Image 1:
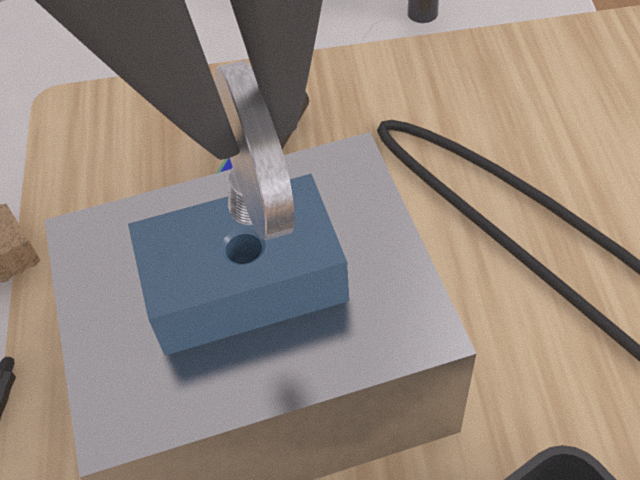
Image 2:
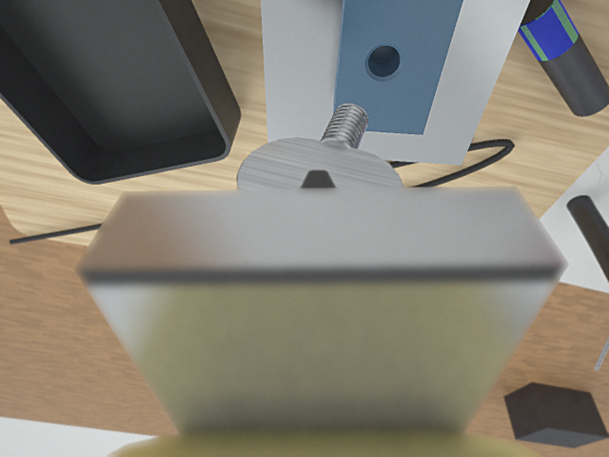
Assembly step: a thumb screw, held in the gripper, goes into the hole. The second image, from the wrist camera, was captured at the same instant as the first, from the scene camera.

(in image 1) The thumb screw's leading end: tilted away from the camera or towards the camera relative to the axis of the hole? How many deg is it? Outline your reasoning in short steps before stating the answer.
Leading end at x=248, y=207
30 mm back along its center line: x=252, y=147
If it were straight, that would be at x=230, y=119
The difference has a component of 27.0 px towards the camera
At about 3.45 px/mm, that's 27.0 / 3.45 = 7.8 mm
Its rear end leans asin(7.8 / 30) = 15° that way, so its leading end points away from the camera
So: 15 degrees away

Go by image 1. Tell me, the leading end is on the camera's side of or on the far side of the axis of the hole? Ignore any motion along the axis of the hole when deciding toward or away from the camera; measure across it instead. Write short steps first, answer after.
Image 1: leading end at x=248, y=207, hole at x=243, y=246
Image 2: leading end at x=351, y=118, hole at x=384, y=63
Let g be the gap along the axis, d the offset away from image 1's camera, and s the offset to the right in image 1
s ≈ 3.5 mm
In image 1 it looks 8.9 mm out along the axis: 0.6 g + 0.8 d - 0.01 s = 8.9
In image 2 it looks -11.1 mm across the axis (right is positive): 0.91 d - 0.4 s = -11.1
Solving: g = 29.1 mm, d = -10.7 mm
So: camera's side
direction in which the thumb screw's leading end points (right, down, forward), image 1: [-0.11, 0.38, 0.92]
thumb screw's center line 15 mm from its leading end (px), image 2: x=335, y=152
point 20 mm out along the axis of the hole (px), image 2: x=389, y=94
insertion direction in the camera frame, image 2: [0.05, -0.74, 0.68]
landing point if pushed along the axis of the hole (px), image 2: x=349, y=69
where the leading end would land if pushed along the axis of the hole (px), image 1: x=262, y=274

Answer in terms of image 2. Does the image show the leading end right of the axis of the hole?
no

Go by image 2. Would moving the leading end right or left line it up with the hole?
right
